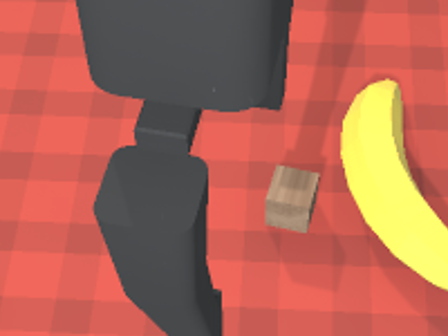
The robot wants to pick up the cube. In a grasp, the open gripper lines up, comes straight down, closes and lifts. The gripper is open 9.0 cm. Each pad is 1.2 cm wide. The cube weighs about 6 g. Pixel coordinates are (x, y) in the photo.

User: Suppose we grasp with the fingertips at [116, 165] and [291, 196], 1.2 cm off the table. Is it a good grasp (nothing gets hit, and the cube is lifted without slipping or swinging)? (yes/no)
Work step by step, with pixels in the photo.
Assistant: Way in: a finger hits the cube at [295, 176].
Answer: no
